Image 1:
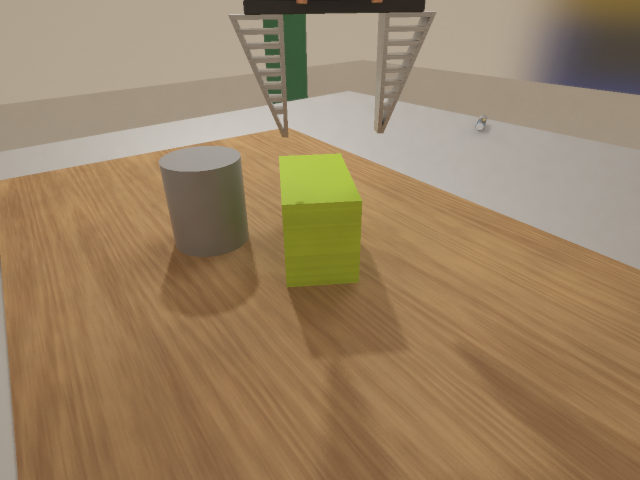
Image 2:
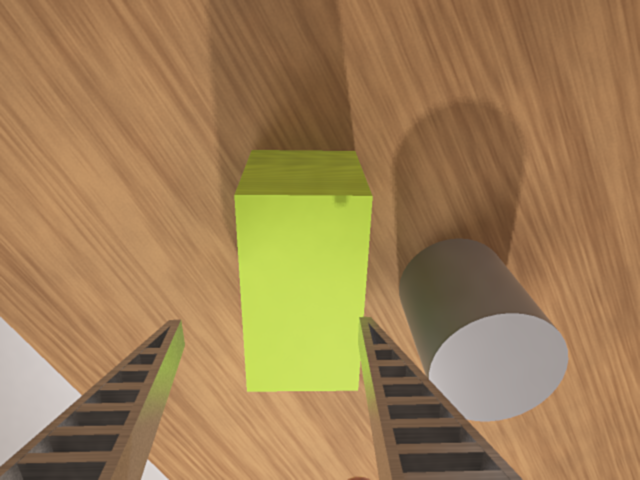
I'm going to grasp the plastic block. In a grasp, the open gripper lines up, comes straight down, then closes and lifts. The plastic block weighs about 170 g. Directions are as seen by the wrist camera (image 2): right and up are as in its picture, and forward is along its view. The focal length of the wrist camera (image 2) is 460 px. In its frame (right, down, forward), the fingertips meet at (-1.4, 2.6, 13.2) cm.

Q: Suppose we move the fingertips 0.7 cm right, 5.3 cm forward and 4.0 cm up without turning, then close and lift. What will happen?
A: It's held firmly, and lifts cleanly.

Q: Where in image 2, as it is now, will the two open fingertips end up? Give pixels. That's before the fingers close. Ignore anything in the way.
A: (240, 206) and (364, 206)

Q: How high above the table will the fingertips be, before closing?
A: 1.7 cm

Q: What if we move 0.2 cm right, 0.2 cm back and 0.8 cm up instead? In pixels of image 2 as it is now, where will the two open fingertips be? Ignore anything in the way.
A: (188, 304) and (365, 302)

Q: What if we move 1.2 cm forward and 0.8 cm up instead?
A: (194, 300) and (355, 298)
